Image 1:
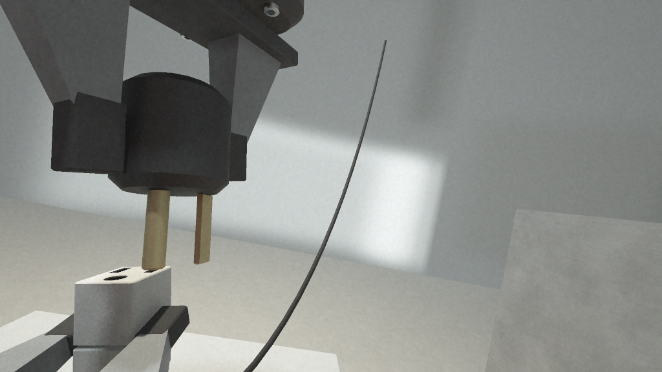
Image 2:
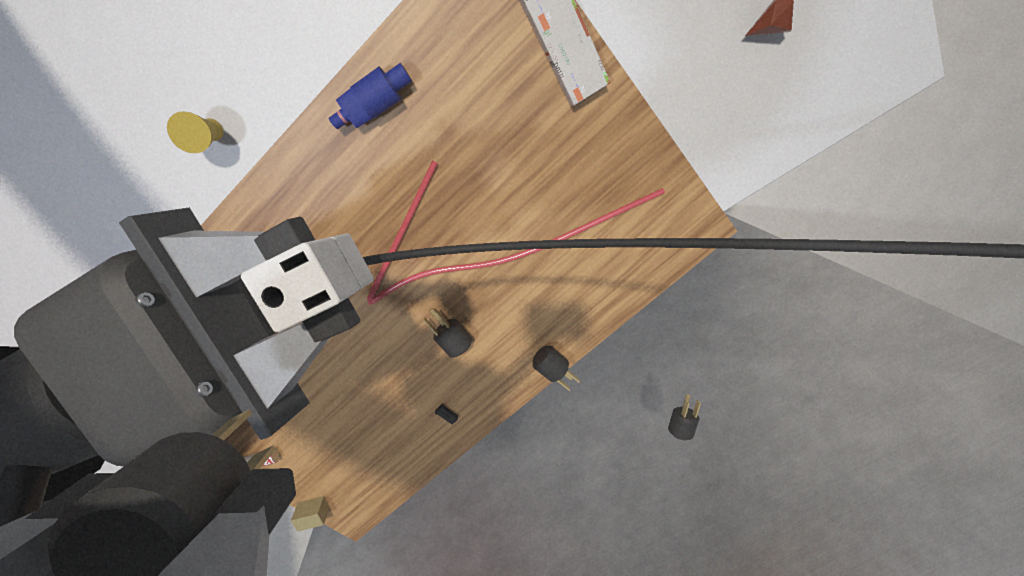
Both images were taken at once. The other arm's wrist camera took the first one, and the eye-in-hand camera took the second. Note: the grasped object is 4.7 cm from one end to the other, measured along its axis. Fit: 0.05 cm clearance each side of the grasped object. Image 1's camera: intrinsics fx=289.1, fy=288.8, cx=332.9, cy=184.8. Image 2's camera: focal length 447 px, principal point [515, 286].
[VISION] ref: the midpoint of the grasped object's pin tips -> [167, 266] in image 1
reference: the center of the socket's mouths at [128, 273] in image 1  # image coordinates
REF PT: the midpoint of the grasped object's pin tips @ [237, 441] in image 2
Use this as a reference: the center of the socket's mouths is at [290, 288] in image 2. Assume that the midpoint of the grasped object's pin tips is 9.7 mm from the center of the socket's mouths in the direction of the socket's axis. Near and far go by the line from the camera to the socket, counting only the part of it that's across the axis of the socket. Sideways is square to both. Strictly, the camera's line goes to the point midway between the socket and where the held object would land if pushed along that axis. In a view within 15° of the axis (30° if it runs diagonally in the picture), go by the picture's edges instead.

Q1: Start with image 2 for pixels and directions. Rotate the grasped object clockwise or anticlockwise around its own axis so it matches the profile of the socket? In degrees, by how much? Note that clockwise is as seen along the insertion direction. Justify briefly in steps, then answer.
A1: Across its tip, its midline runs from [223, 421] to [250, 461]
Matched to the socket, that would run from [224, 421] to [250, 461]
So it's rolled about 0°
=> 0°

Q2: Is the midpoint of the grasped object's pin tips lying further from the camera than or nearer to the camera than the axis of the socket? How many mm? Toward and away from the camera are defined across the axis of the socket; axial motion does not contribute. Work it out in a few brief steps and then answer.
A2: Image 2: tip at [237, 441], socket at [290, 288]
Image 1: tip at [167, 266], socket at [128, 273]
Let g be the gap along the axis, d the offset away from image 2's camera, and s the offset downward in image 2
s ≈ 27.5 mm
In image 2 it looks 31.5 mm out along the axis: 0.46 g + 0.87 d - 0.18 s = 31.5
In image 1 it looks 0.5 mm out along the axis: 0.98 g - 0.18 d - 0.09 s = 0.5
Solving: g = 9.8 mm, d = 36.7 mm
=> Further, 36.7 mm

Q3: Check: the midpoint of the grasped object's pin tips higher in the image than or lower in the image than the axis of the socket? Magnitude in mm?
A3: Lower, 27.5 mm

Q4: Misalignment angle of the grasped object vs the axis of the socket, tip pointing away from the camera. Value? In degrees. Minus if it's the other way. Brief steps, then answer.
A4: Tip at [237, 441]
30 mm back along its center line: [172, 506]
If it were straight, that would be at [160, 512]
The difference has a component of 12.6 px nearer to the camera
At about 4.07 px/mm, that's 12.6 / 4.07 = 3.1 mm
Its back end leans asin(3.1 / 30) = 6° that way, so its tip points further from the camera
=> +6
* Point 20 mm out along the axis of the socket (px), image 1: [128, 218]
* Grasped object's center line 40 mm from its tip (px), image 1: [177, 115]
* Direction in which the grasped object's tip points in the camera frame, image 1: [0.02, 0.99, -0.15]
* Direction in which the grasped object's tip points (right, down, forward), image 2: [-0.12, -0.15, 0.98]
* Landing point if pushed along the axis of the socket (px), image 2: [255, 425]
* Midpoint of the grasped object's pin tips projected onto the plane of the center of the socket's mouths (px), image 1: [167, 304]

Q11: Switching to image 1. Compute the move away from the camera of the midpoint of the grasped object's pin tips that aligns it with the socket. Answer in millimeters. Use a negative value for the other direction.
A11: +44.9

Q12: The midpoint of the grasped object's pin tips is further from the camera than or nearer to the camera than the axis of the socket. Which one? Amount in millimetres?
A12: Nearer, 44.9 mm

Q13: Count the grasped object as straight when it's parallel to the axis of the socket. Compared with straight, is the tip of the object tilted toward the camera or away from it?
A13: The tip is tilted 5° toward the camera.

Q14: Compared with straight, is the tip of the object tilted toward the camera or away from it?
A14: The tip is tilted 5° toward the camera.
